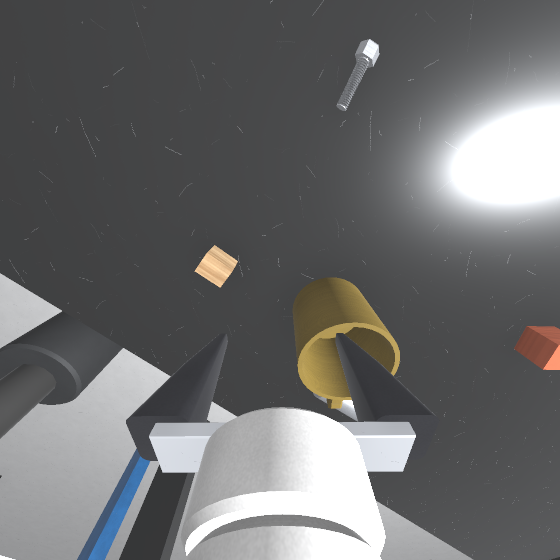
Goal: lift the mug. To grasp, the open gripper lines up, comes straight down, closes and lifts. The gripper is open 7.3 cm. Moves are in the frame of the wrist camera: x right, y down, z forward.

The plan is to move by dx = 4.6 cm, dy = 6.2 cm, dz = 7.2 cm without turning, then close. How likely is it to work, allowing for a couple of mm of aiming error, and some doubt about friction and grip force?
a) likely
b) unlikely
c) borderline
a

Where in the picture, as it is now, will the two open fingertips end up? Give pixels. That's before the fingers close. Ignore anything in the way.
[290, 381] and [363, 380]

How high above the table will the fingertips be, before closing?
3.7 cm
